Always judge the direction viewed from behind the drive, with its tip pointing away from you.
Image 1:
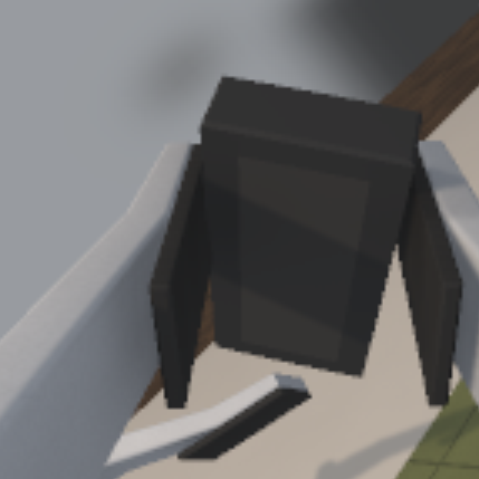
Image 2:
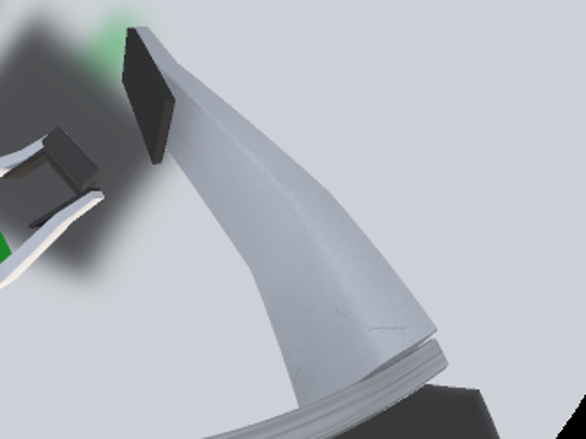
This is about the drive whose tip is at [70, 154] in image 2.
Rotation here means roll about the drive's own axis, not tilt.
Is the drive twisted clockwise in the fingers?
yes
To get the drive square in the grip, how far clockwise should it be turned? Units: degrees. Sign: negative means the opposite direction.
-12.4
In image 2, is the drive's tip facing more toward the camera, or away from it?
toward
